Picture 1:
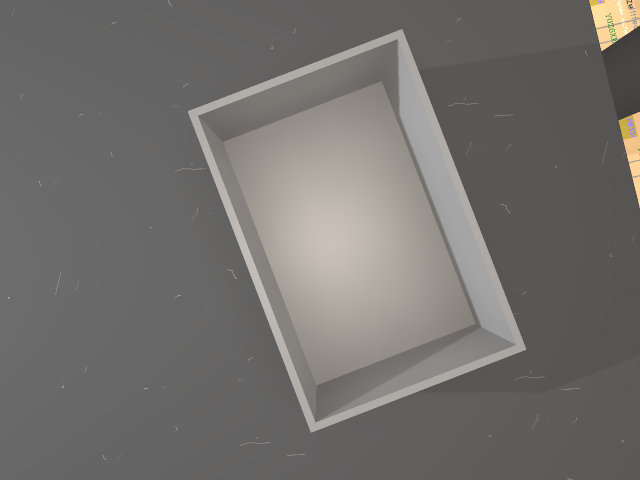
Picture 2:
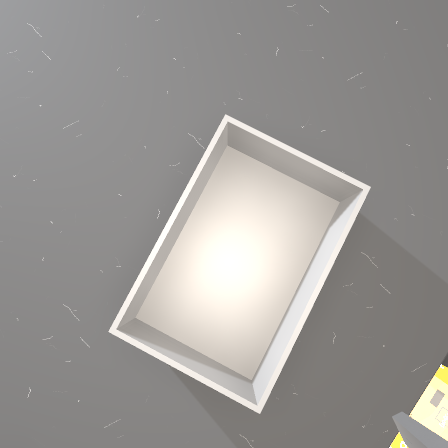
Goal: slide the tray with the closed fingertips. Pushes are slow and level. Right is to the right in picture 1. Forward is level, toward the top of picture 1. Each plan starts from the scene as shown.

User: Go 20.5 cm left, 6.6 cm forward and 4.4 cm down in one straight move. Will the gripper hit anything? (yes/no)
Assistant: no

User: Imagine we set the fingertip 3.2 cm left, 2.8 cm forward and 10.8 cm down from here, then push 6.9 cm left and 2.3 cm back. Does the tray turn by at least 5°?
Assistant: No.

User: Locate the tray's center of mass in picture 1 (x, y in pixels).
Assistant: [351, 232]

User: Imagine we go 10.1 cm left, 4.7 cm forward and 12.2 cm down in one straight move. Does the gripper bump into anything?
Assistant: Yes.

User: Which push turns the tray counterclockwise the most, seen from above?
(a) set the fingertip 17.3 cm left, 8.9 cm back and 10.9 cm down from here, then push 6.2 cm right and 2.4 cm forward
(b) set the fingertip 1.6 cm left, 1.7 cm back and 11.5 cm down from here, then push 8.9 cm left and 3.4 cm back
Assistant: (a)

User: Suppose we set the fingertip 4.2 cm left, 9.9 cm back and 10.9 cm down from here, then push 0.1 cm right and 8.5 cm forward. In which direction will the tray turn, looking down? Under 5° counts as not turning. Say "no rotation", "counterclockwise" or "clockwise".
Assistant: counterclockwise

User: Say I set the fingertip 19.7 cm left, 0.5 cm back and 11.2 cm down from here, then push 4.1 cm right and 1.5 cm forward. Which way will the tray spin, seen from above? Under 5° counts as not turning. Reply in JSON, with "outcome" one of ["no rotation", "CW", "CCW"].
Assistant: {"outcome": "CW"}

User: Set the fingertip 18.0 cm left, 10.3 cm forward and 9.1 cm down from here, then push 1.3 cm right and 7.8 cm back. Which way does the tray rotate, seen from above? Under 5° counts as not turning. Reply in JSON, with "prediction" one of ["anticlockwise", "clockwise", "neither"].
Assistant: {"prediction": "anticlockwise"}

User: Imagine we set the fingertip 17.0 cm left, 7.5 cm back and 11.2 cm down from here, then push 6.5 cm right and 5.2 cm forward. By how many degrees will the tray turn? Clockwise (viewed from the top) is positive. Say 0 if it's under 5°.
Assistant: -27

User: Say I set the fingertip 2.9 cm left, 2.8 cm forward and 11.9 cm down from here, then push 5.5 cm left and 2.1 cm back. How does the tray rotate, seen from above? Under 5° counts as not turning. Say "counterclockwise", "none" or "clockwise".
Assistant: none

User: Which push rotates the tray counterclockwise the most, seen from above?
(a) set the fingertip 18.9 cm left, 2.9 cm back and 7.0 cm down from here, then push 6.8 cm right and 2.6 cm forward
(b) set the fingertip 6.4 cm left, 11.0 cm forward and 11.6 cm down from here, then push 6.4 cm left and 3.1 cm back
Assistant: (b)

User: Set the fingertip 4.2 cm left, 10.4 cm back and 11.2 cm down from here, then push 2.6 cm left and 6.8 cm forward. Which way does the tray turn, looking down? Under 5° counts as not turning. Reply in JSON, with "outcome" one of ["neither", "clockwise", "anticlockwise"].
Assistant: {"outcome": "anticlockwise"}

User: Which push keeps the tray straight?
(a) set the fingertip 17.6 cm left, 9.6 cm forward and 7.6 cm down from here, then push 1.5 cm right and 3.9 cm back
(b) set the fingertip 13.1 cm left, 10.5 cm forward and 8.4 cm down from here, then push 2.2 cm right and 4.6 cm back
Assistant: (a)

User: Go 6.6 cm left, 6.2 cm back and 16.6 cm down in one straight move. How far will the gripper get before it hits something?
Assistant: About 9.6 cm

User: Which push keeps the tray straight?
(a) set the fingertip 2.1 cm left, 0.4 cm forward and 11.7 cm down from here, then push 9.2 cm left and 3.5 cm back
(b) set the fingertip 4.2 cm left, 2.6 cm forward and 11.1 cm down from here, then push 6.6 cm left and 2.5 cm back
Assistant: (b)
